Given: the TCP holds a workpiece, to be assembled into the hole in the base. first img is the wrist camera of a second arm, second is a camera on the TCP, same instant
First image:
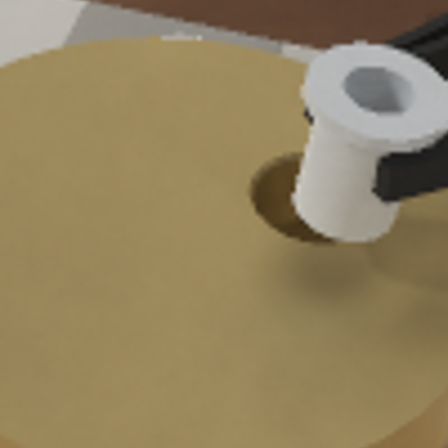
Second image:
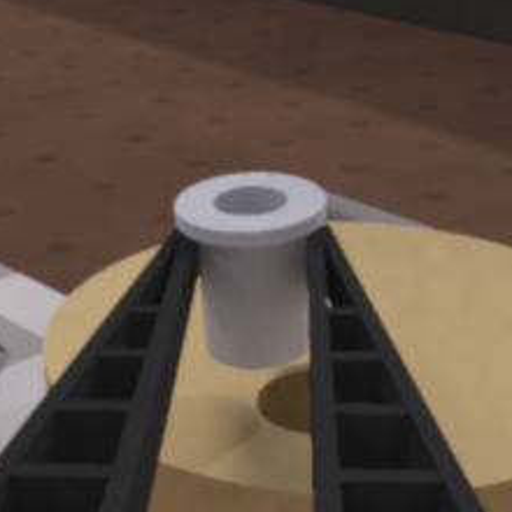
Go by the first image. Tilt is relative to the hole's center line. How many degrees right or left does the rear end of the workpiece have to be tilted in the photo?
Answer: 4° left.
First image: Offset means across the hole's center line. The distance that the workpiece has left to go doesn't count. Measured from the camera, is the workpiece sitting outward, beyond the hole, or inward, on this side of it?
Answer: Inward
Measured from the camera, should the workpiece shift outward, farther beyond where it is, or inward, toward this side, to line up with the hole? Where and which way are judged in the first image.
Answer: Outward
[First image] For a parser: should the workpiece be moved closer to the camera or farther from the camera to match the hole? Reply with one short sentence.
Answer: It should be moved farther from the camera.
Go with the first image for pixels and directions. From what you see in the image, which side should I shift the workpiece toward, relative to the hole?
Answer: The left
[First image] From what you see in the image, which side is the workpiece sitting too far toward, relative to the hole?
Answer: The right
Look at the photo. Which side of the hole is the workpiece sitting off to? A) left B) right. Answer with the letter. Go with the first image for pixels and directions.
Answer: B
